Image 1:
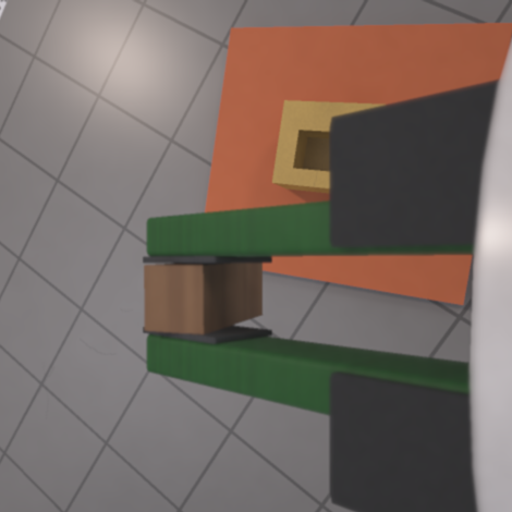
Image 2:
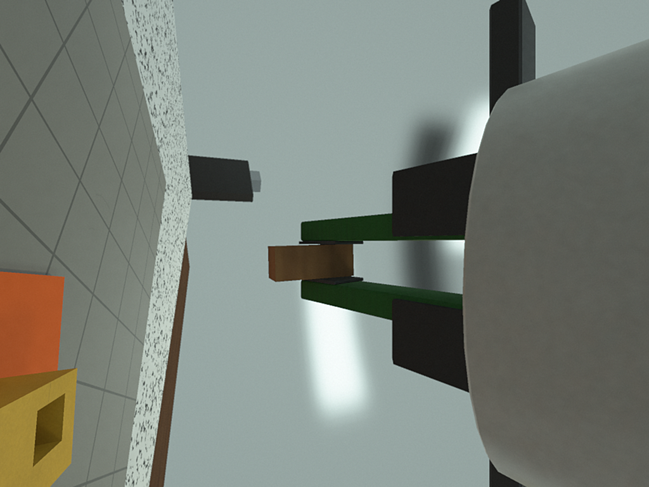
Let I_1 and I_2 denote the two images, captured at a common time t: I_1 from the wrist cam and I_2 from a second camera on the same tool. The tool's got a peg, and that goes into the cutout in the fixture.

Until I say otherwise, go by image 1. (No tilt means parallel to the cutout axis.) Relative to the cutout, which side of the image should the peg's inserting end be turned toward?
Left

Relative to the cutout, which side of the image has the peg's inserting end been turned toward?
Right

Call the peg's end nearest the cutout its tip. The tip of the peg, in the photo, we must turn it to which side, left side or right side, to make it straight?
left

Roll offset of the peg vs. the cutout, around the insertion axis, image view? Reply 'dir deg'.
ccw 9

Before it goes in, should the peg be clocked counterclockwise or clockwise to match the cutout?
clockwise

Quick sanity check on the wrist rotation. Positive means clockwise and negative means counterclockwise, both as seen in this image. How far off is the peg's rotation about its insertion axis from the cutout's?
-9°

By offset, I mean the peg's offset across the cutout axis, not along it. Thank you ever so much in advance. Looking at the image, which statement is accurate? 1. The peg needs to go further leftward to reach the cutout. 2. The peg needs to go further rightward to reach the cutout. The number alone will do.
2

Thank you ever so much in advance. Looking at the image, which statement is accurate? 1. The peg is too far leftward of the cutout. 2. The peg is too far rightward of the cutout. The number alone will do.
1

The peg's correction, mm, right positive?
4.9 mm

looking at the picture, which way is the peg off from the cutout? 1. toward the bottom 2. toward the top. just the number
1

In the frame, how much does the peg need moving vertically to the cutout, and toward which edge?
42.1 mm, toward the top edge

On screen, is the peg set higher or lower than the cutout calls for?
lower
